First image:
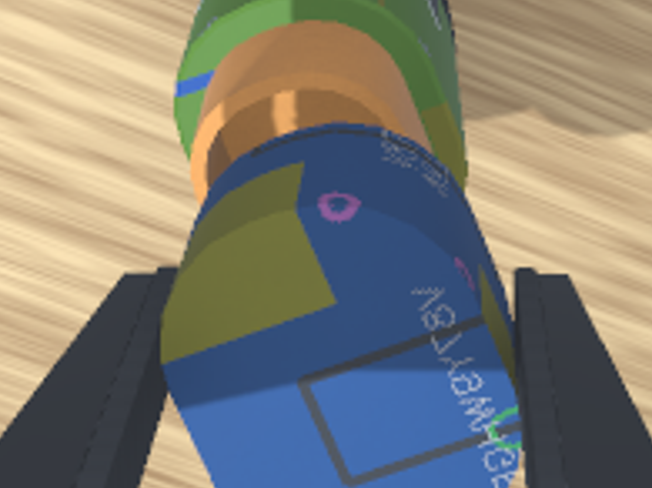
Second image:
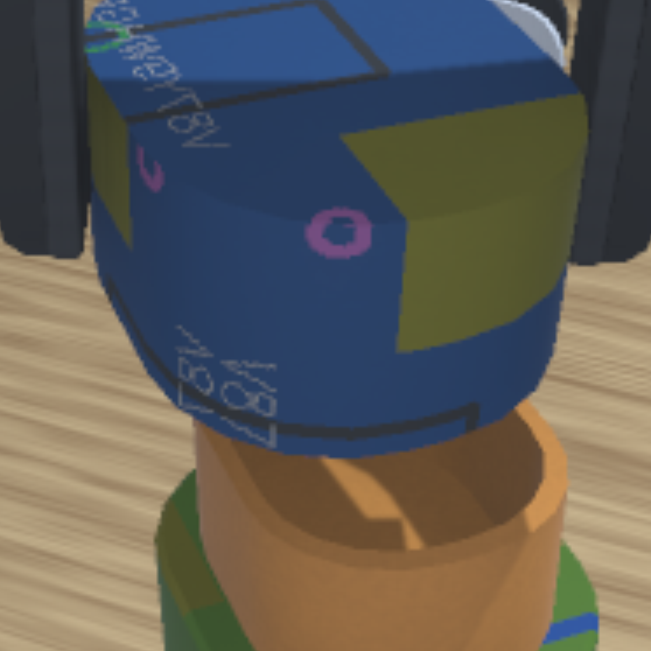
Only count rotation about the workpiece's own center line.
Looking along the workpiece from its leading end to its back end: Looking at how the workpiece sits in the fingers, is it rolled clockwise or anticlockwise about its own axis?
clockwise
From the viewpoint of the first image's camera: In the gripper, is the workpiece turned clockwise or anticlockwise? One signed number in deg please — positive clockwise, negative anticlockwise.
-21.2
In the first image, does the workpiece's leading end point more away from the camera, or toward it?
away
